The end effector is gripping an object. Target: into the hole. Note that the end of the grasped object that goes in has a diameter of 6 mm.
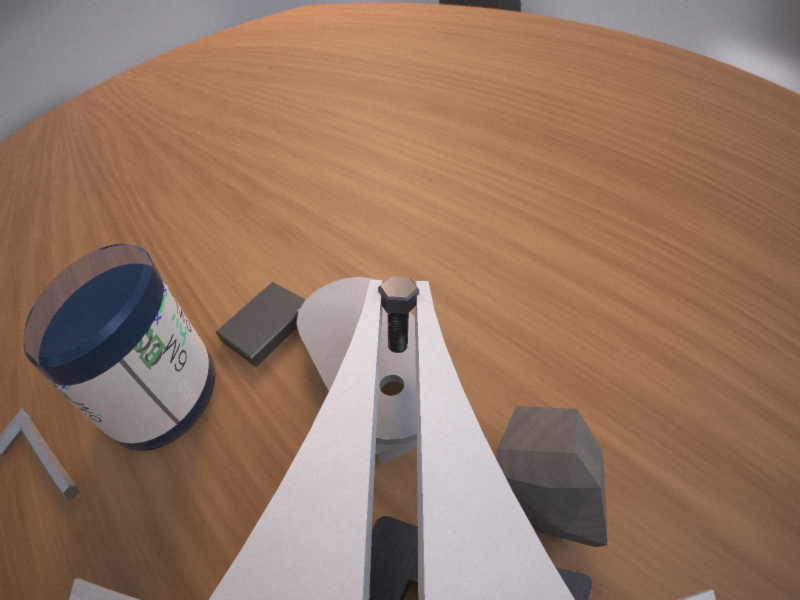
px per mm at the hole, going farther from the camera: 2.8
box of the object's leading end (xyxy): [387, 339, 407, 353]
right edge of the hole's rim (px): [404, 382]
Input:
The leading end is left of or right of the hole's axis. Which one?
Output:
right
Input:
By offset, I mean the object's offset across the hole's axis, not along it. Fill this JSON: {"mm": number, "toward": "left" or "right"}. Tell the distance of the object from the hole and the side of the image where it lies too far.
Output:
{"mm": 3.9, "toward": "right"}
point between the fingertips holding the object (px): [398, 292]
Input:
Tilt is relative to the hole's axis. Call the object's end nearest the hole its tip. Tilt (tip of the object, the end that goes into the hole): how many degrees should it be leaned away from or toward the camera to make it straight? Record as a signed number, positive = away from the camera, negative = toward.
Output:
4°
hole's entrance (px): [391, 385]
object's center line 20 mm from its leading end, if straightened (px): [389, 298]
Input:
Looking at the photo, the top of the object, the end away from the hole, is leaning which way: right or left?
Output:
right
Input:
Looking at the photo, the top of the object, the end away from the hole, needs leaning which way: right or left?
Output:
left
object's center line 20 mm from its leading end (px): [398, 293]
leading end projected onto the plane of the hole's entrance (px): [400, 360]
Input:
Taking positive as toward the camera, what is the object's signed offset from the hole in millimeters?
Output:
-8.2 mm
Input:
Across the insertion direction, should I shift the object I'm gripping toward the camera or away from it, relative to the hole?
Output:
I should shift it toward the camera.
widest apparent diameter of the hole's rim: 25 px
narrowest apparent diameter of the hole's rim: 21 px
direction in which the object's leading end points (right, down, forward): [-0.02, 0.76, 0.65]
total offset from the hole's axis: 9.0 mm
